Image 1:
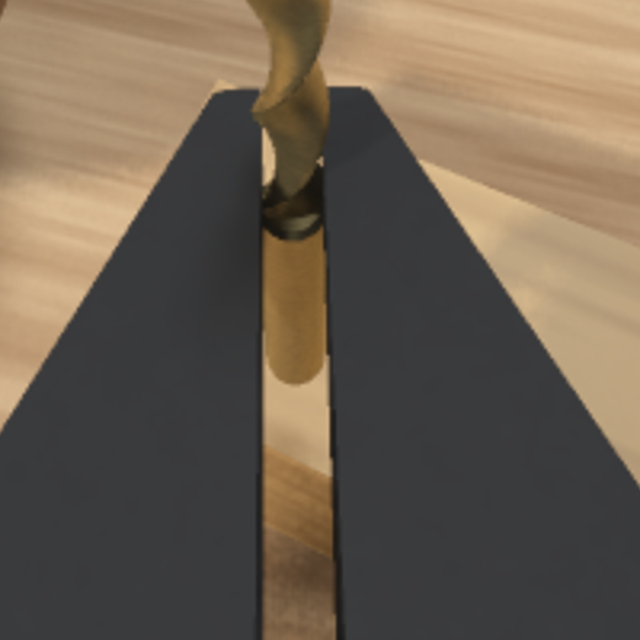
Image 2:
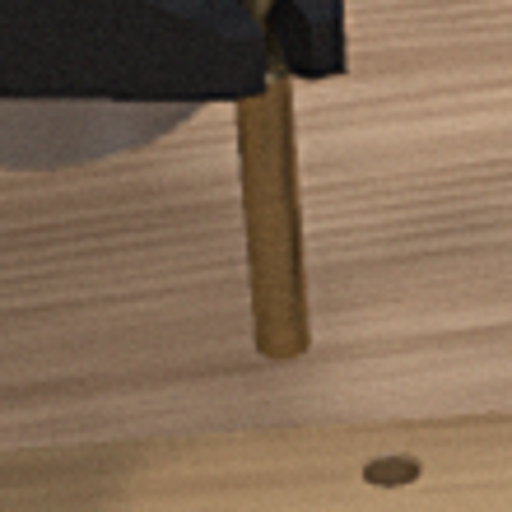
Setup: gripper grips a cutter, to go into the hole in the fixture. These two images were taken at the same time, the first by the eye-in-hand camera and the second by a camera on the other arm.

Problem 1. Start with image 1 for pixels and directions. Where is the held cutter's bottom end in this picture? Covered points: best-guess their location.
(296, 355)
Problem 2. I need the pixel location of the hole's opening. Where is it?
(229, 320)
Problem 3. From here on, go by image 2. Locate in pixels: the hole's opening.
(390, 468)
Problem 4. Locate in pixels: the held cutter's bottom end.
(283, 349)
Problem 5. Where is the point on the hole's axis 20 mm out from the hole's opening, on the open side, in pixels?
(380, 272)
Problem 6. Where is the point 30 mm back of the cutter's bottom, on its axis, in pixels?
(258, 35)
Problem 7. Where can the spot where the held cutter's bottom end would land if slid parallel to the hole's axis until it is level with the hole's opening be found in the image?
(291, 451)
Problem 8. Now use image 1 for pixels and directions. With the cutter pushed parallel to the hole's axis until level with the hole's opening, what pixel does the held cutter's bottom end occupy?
(296, 404)
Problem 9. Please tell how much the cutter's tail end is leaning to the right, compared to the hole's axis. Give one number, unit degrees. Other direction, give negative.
-0.2
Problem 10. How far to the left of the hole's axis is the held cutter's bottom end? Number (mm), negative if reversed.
-6
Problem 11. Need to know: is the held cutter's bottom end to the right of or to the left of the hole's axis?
Right
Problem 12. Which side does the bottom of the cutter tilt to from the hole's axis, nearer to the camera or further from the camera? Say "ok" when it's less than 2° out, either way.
ok
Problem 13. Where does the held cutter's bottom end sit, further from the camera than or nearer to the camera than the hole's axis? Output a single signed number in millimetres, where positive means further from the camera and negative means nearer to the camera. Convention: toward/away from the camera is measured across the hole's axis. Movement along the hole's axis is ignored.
-8
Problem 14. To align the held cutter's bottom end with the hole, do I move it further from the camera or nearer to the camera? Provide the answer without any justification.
Further
